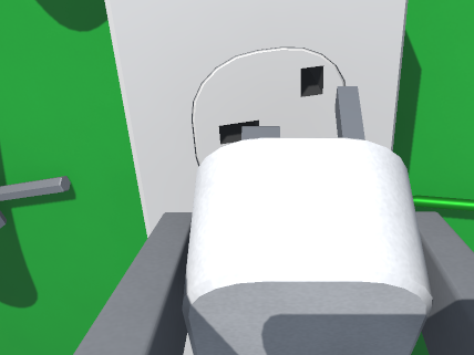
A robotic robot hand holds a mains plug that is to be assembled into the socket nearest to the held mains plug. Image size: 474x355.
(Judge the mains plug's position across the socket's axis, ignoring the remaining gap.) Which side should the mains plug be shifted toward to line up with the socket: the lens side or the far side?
the far side
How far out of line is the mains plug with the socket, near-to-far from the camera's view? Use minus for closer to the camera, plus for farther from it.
-4 mm
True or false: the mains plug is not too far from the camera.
True
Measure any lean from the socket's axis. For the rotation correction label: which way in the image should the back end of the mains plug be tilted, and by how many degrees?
Right, 15.9°
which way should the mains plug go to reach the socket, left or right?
left
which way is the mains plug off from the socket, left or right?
right
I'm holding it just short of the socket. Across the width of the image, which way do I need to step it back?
To the left.
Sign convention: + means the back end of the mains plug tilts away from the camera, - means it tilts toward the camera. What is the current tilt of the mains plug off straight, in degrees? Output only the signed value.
+10.5
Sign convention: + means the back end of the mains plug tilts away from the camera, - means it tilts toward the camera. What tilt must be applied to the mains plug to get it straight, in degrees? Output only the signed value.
-10.5
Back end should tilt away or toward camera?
toward
